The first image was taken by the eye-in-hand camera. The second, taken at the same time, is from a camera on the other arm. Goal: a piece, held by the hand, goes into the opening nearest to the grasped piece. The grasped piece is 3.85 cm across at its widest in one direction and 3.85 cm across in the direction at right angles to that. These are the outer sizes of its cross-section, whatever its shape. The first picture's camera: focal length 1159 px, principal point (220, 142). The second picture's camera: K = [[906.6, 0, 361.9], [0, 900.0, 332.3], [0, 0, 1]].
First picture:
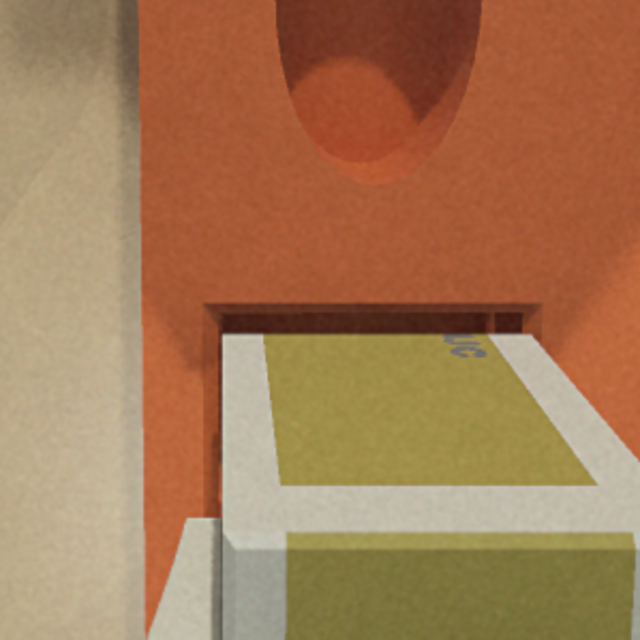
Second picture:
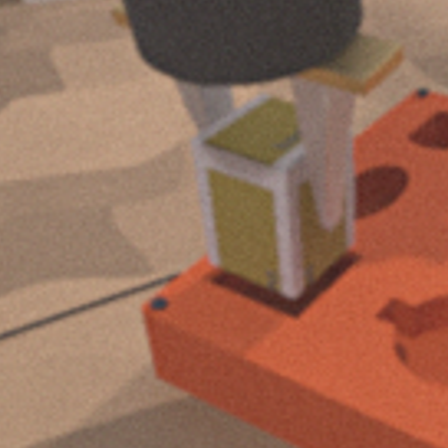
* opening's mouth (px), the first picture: (369, 463)
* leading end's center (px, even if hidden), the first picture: (372, 478)
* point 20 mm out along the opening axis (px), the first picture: (391, 537)
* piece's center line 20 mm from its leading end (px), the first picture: (396, 556)
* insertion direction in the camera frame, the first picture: [0.00, -0.15, 0.99]
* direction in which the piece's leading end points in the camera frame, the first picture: [0.00, -0.15, 0.99]
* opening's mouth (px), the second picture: (283, 267)
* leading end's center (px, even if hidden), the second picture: (282, 255)
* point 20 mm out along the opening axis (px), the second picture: (280, 223)
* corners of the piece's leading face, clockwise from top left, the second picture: (213, 264), (272, 216), (350, 245), (294, 297)
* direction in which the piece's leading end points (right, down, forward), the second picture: [0.01, 0.75, 0.67]
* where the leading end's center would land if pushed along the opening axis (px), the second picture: (283, 266)
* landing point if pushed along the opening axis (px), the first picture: (367, 460)
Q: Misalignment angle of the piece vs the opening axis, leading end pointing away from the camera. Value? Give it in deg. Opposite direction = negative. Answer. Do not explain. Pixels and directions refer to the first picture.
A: 0
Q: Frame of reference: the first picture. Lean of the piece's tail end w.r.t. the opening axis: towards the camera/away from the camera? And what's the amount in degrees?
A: 0°
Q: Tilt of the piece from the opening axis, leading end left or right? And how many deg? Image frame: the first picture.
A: 0°
